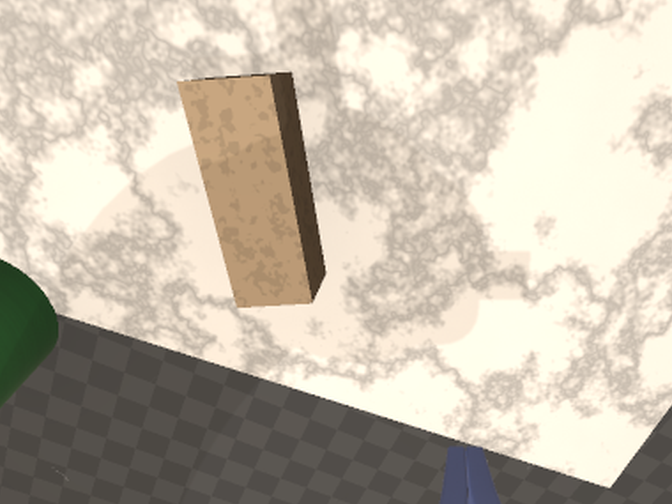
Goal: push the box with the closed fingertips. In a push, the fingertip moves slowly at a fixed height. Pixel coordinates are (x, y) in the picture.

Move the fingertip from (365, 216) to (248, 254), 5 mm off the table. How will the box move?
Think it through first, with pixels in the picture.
In the picture, it goes mostly left.
The center of mass is at (263, 193). Projected to the push's height, it's at (270, 187).
The push's line passes below the center of mass.
Pushing left, below the center of mass, turns it clockwise.
Answer: It slides, and turns clockwise by about 45° (seen from above).
